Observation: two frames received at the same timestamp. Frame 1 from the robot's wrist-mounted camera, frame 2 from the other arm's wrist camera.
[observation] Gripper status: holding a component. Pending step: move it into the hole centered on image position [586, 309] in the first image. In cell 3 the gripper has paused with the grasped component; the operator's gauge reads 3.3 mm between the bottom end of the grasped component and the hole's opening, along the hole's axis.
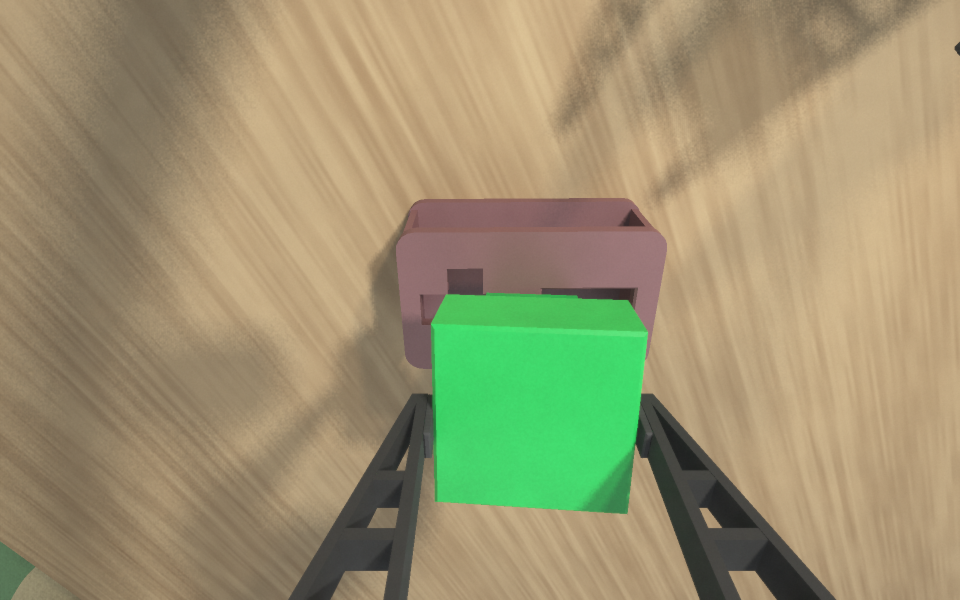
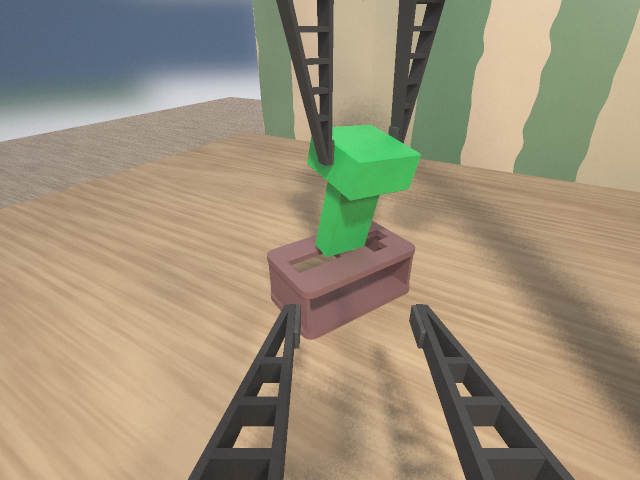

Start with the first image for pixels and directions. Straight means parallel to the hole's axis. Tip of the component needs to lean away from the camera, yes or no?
No
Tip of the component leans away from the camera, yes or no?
Yes
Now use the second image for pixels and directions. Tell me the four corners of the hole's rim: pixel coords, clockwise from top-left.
x=287, y=260, x=328, y=245, x=342, y=255, x=299, y=272
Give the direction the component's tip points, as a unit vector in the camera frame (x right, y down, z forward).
[-0.17, 0.79, 0.59]
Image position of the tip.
x=339, y=245
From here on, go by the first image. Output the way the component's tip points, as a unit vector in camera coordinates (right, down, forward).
[0.09, -0.30, 0.95]
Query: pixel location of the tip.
x=530, y=313
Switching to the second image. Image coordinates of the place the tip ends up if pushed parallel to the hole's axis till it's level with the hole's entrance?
x=339, y=248
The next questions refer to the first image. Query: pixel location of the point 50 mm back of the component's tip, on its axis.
x=531, y=362
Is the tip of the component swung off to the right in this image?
Yes.
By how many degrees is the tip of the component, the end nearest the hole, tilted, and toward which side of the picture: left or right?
1.5° to the right
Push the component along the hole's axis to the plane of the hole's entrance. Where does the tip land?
x=530, y=309
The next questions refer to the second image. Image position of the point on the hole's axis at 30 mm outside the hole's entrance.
x=314, y=224
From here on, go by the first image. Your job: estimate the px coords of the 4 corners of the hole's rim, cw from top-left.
x=542, y=290, x=635, y=289, x=629, y=327, x=539, y=327
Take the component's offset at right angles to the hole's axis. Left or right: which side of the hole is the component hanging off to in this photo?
left
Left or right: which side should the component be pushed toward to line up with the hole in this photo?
right
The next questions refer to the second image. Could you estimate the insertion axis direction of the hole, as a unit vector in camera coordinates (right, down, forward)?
[0.01, 0.86, 0.50]
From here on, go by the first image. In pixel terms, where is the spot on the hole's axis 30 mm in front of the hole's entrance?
x=601, y=347
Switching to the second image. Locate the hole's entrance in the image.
x=315, y=258
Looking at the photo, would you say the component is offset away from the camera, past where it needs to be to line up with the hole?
Yes
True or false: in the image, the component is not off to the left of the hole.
True
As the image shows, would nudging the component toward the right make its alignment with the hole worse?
Yes
